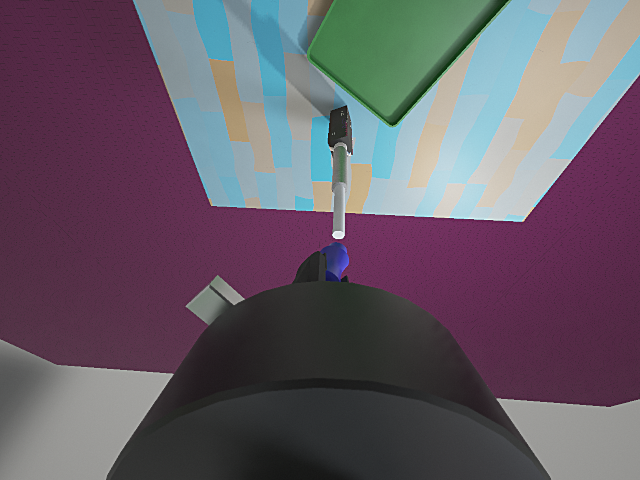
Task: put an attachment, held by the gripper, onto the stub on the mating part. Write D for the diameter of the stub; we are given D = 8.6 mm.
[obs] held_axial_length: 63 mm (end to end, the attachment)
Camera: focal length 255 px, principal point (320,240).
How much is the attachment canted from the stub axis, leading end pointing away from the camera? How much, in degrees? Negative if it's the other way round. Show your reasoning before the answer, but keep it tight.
Leading end at (337,250)
20 mm back along its center line: (329,267)
If it were straight, that would be at (336,273)
The difference has a component of 4.0 px towards the camera
At about 0.94 px/mm, that's 4.0 / 0.94 = 4.3 mm
Its tail end leans asin(4.3 / 20) = 12° that way, so its leading end points away from the camera
So: 12
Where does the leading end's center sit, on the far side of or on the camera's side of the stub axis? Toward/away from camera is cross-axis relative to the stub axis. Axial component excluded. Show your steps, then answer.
Leading end at (337,250), stub at (338,235)
Gap along the axis ≈ 12.3 mm
Pushed straight on, it lands at (337,237)
Its miss has a component of 2.5 px away from the camera
Scale that way ≈ 0.96 px/mm
Offset = 2.5 / 0.96 = 2.6 mm
So: far side
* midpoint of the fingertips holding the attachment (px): (325,273)
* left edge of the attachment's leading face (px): (327,248)
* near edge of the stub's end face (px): (338,230)
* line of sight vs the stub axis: 45 degrees
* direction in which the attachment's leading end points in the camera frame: [0.29, -0.53, 0.79]
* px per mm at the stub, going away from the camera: 1.0
